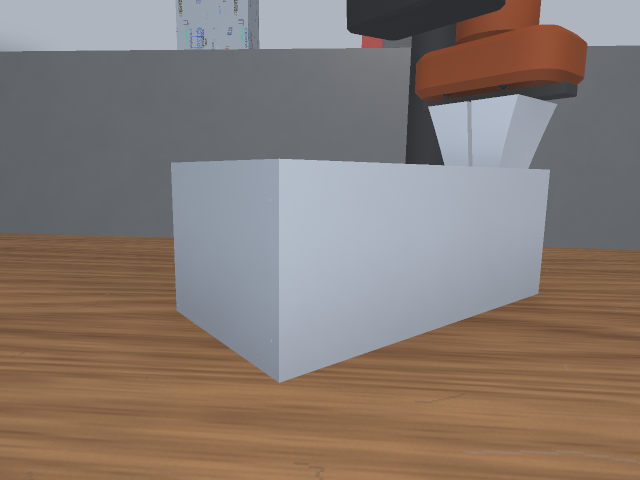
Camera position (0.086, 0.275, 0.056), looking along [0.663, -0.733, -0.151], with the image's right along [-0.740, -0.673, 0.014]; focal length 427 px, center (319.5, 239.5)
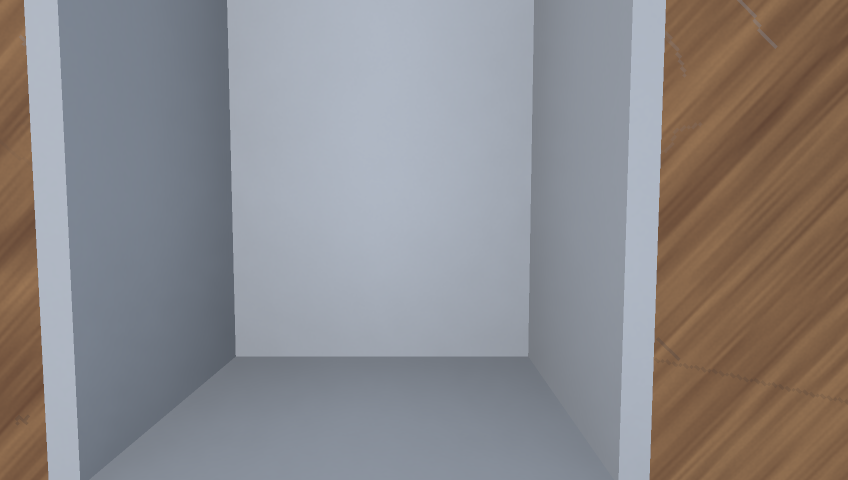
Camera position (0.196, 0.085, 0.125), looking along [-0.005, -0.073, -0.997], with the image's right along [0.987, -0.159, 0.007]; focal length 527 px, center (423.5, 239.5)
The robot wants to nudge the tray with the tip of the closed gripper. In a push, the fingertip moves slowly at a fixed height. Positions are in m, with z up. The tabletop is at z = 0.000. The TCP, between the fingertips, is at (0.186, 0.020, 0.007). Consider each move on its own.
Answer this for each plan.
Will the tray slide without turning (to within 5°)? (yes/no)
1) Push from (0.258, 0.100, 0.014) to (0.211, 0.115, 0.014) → yes
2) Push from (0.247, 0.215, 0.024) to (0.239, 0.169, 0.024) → no
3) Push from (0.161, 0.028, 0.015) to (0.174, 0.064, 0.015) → yes
